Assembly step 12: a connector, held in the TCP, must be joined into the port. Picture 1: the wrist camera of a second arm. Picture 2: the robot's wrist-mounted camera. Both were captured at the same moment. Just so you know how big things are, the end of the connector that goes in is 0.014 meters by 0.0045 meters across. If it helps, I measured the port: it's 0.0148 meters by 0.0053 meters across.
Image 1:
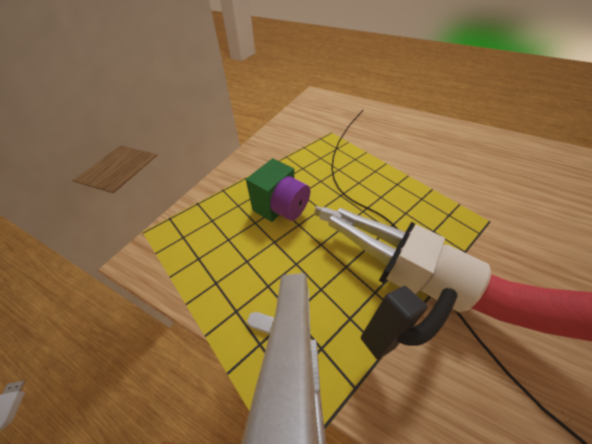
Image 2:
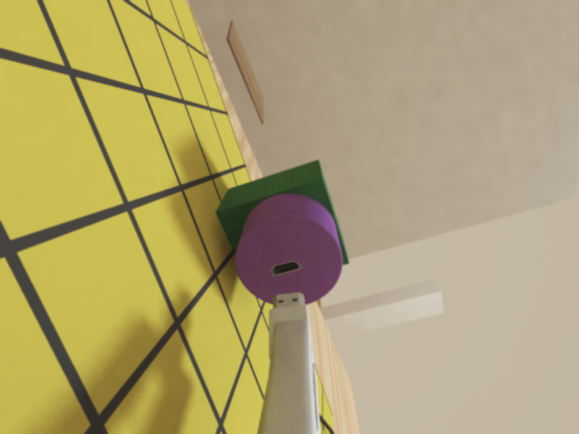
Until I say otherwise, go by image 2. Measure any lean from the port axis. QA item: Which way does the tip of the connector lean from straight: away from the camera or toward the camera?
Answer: The tip leans 11° toward the camera.
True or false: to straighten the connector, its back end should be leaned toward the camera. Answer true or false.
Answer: true
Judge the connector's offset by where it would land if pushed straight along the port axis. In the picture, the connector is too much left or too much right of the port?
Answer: Too much right
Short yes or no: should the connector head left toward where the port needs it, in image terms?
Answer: Yes
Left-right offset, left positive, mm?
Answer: -2.2 mm
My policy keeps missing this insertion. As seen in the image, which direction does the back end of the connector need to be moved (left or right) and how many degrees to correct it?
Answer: Left, 5 degrees
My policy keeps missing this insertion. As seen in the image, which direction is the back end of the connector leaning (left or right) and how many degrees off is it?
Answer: Right, 5 degrees
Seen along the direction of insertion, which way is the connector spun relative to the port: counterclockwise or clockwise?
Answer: It's spun clockwise.
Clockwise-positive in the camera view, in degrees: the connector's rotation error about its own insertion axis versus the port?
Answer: 11°
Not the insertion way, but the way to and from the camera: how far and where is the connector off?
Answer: 1.5 mm too close to the camera
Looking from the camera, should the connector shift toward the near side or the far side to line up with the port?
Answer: Far side
